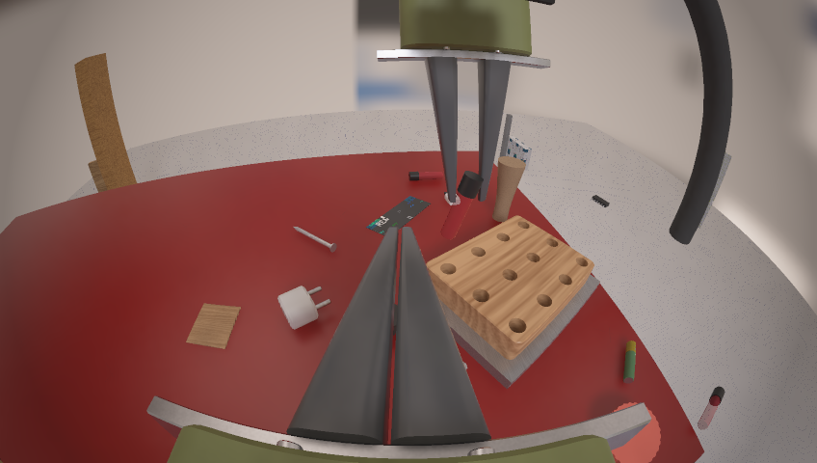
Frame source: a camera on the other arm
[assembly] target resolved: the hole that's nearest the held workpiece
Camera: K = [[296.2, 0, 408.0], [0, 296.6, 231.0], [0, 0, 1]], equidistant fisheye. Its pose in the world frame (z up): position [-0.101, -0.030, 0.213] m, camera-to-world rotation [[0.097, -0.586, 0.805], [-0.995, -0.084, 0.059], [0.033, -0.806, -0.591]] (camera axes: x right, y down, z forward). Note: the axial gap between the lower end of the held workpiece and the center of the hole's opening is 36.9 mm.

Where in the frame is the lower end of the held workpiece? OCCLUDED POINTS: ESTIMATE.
[447, 234]
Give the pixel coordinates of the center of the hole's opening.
[448, 268]
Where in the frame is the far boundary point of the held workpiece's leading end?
[447, 231]
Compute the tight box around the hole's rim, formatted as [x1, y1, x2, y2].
[440, 263, 456, 274]
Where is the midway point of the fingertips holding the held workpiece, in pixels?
[467, 200]
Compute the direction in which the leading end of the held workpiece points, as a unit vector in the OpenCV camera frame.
[-0.29, 0.78, 0.56]
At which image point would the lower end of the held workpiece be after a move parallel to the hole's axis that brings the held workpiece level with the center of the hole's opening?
[442, 268]
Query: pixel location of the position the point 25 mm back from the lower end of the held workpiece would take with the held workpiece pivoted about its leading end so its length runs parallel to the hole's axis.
[451, 208]
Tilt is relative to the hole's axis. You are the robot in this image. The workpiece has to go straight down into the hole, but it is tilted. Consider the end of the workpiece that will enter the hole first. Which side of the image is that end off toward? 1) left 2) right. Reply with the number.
1
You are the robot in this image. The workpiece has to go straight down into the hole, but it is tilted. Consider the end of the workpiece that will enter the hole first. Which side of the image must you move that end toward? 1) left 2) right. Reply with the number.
2
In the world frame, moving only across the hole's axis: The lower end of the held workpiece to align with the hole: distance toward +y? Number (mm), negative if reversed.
-5.0
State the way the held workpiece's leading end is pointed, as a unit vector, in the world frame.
[-0.03, 0.25, -0.97]
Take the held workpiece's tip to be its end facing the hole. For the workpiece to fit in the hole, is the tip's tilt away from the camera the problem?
No
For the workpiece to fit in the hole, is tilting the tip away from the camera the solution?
Yes
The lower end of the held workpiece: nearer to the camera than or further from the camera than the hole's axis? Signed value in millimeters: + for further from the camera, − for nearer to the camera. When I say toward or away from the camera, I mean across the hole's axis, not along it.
-1.2
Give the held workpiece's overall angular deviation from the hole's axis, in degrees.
15
